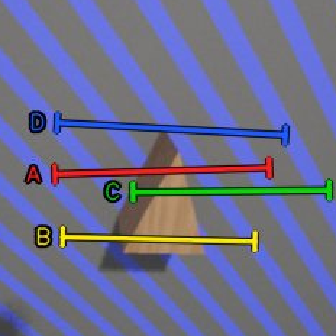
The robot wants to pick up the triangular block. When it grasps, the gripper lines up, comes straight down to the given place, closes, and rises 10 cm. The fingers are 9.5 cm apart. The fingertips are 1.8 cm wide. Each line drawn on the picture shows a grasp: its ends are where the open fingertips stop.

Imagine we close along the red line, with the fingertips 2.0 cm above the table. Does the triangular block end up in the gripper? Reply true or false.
true
